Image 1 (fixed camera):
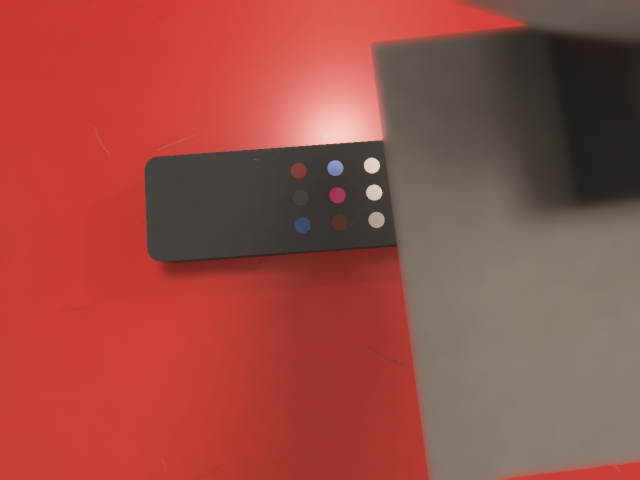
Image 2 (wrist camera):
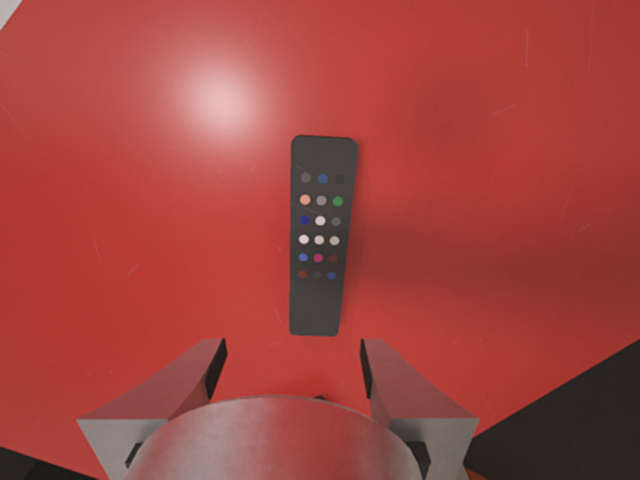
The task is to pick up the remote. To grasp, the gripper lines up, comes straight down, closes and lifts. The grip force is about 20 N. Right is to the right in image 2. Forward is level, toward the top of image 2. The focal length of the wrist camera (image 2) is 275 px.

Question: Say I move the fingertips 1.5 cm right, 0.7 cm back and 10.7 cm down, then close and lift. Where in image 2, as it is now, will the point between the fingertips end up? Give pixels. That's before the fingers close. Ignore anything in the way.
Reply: (322, 251)

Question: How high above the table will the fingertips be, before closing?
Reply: 1.4 cm

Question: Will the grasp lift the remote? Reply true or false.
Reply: true

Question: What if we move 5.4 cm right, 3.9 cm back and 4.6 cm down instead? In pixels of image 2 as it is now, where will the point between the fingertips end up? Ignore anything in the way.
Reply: (381, 335)

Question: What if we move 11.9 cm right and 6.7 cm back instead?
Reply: (512, 434)

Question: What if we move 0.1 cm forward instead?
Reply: (293, 345)

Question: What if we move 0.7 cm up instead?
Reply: (292, 359)

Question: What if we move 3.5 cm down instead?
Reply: (298, 299)

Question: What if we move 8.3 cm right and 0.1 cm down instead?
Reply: (476, 343)

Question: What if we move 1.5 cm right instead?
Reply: (327, 346)
